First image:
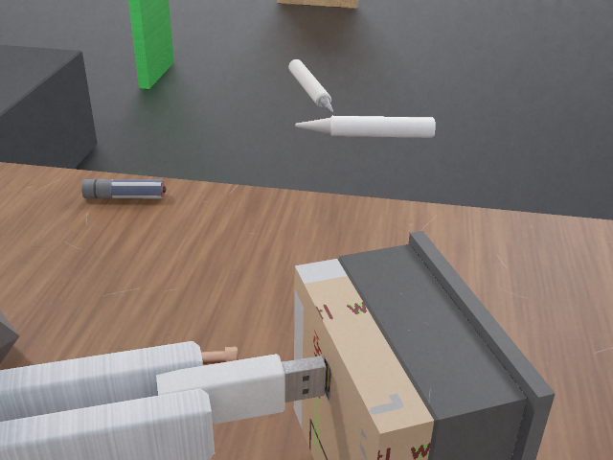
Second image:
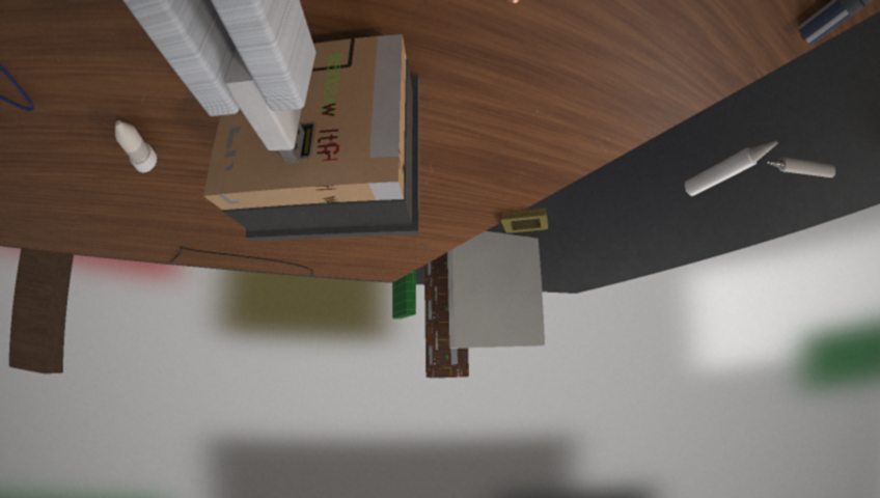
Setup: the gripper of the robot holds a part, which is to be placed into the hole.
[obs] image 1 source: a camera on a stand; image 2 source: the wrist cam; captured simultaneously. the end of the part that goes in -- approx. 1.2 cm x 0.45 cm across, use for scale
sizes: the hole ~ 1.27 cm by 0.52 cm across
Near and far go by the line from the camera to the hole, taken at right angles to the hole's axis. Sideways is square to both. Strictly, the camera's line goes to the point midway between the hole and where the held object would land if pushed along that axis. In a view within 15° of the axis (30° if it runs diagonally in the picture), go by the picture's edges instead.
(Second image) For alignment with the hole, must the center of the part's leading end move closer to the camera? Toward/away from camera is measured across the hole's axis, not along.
No

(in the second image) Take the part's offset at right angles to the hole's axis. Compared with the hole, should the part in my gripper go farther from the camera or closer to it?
It should go farther from the camera.

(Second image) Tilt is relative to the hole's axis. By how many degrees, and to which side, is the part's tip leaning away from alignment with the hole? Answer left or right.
3 degrees, left

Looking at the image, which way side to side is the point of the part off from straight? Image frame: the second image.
Left

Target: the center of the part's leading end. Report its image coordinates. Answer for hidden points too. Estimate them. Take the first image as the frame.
(323, 375)

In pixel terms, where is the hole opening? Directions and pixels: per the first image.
(326, 379)

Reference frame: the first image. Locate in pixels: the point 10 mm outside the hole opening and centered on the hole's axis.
(293, 386)

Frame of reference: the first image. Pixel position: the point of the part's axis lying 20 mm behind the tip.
(253, 387)

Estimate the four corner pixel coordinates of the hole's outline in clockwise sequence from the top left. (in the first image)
(324, 356), (330, 369), (328, 401), (323, 388)

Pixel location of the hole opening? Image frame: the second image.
(304, 140)

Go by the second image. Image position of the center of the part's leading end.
(295, 147)

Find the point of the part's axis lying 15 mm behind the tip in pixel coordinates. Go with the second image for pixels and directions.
(282, 124)

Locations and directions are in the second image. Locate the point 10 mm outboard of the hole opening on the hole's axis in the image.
(294, 124)

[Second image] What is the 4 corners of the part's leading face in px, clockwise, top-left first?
(292, 132), (304, 132), (299, 163), (286, 164)

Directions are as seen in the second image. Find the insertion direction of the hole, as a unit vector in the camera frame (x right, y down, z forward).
[0.04, 0.25, 0.97]

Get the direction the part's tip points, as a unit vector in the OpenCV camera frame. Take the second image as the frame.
[-0.02, 0.25, 0.97]

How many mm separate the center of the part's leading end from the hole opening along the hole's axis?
1.8 mm

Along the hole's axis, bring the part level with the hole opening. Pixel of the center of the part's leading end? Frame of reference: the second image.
(297, 150)

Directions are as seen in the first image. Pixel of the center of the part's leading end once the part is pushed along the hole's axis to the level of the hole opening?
(329, 374)
